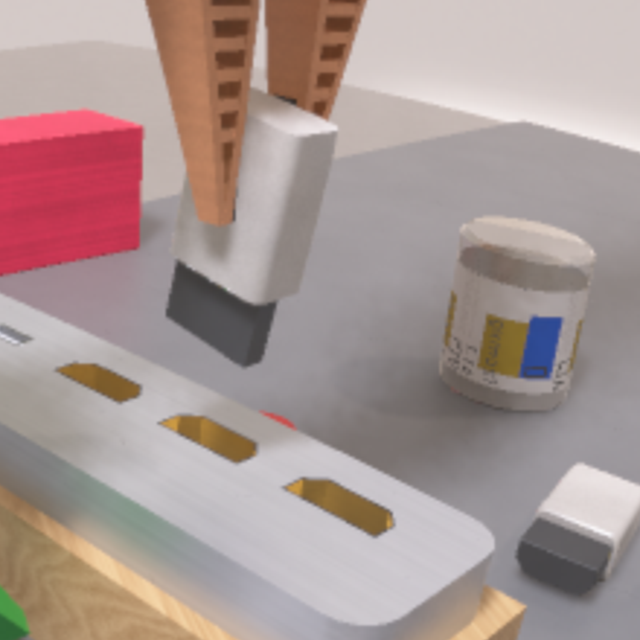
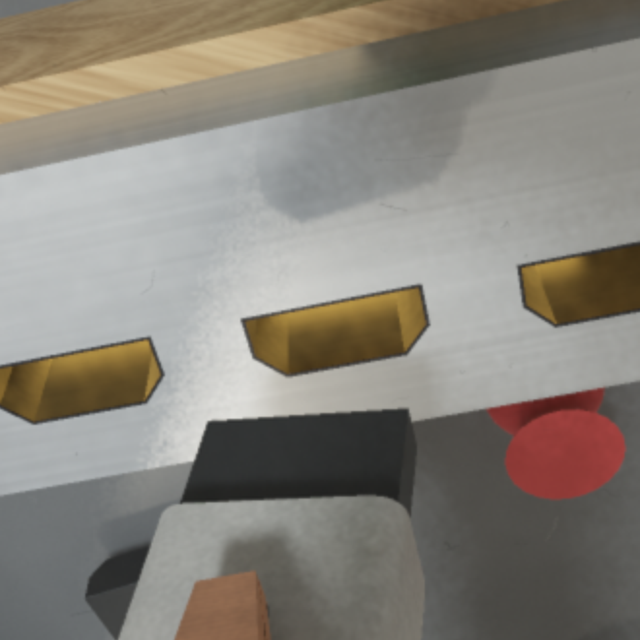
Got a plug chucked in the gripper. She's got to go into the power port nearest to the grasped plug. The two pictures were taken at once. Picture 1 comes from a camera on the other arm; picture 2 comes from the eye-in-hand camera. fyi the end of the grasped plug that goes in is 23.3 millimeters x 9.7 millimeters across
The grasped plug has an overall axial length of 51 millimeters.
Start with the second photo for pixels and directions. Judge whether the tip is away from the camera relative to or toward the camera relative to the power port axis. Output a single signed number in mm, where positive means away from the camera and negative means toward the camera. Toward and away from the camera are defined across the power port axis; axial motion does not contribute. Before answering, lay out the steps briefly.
The second photo: tip at (315,444), power port at (338,334)
The first photo: tip at (218,337), power port at (212,436)
Let g be the gap along the axis, d the offset away from the second photo's camera, and s the offset to the right in the second photo
s ≈ -3.7 mm
In the second photo it looks 12.3 mm out along the axis: 0.59 g + 0.81 d + 0.02 s = 12.3
In the first photo it looks 20.9 mm out along the axis: 0.89 g + 0.29 d + 0.35 s = 20.9
Solving: g = 26.2 mm, d = -3.8 mm
So: -3.8
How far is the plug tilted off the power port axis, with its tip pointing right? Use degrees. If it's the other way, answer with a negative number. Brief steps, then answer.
Tip at (315,444)
20 mm back along its center line: (285,585)
If it were straight, that would be at (320,582)
The difference has a component of 35.0 px left
At about 10.09 px/mm, that's 35.0 / 10.09 = 3.5 mm
Its tail end leans asin(3.5 / 20) = 10° that way, so its tip points right
So: +10
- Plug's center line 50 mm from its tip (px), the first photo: (268,115)
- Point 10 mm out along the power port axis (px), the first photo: (216,396)
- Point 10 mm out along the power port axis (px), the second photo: (342,380)
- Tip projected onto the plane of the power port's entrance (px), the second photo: (309,312)
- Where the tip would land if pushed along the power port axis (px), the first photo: (209,446)
